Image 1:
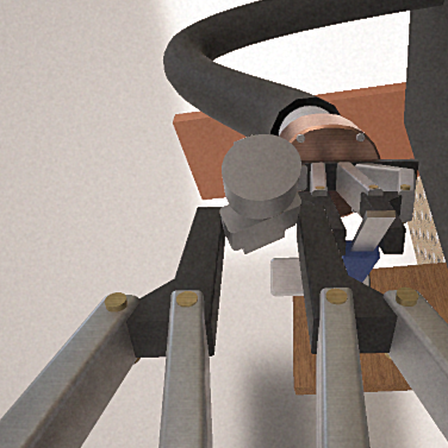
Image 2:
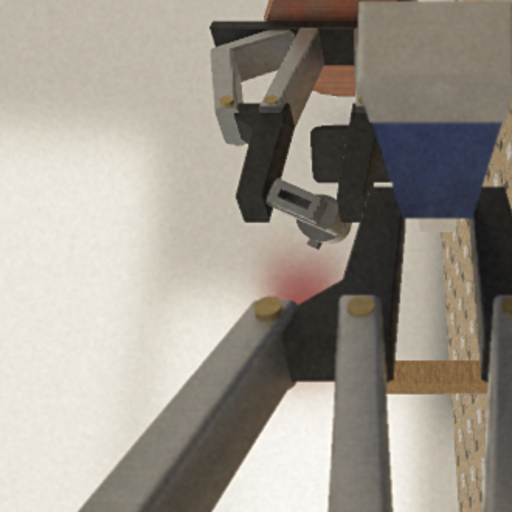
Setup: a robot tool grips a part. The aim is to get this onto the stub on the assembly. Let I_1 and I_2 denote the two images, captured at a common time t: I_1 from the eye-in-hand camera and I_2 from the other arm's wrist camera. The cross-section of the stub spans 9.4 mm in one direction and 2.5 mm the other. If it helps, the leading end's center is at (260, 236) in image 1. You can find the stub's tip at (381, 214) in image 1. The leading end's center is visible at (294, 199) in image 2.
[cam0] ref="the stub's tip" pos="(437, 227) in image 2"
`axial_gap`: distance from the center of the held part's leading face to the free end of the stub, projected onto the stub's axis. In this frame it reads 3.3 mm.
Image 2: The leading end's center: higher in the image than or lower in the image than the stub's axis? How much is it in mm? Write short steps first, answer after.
Leading end at (294, 199), stub at (437, 227)
Gap along the axis ≈ 3.3 mm
Pushed straight on, it lands at (291, 196)
Its miss has a component of 30.9 px up in the image
Scale that way ≈ 3.56 px/mm
Offset = 30.9 / 3.56 = 8.7 mm
So: Higher, 8.7 mm
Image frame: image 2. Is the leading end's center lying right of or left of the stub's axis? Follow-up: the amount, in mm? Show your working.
Leading end at (294, 199), stub at (437, 227)
Gap along the axis ≈ 3.3 mm
Pushed straight on, it lands at (291, 196)
Its miss has a component of 146.8 px left
Scale that way ≈ 3.64 px/mm
Offset = 146.8 / 3.64 = 40.3 mm
So: Left, 40.3 mm
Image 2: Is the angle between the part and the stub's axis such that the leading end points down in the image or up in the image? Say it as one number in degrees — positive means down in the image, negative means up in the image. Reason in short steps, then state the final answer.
Leading end at (294, 199)
30 mm back along its center line: (317, 214)
If it were straight, that would be at (315, 218)
The difference has a component of 3.7 px up in the image
At about 2.95 px/mm, that's 3.7 / 2.95 = 1.3 mm
Its back end leans asin(1.3 / 30) = 2° that way, so its leading end points down in the image
So: +2
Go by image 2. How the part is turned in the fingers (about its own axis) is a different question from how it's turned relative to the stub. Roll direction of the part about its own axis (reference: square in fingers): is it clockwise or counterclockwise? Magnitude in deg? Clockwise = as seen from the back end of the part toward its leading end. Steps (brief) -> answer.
Across its leading end, its midline runs from (288, 210) to (299, 187)
Square in the fingers, that would run from (293, 211) to (294, 186)
So it's rolled about 24° counterclockwise
So: Counterclockwise, 24°
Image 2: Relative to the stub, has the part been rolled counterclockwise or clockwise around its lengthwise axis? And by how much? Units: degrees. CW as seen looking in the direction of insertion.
Counterclockwise, 24°
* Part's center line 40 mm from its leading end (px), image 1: (261, 180)
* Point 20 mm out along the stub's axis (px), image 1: (397, 185)
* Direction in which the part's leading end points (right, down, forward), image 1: [-0.02, 0.33, 0.94]
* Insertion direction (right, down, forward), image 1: [0.00, 0.37, 0.93]
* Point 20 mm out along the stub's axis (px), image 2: (437, 238)
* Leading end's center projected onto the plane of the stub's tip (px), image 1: (260, 240)
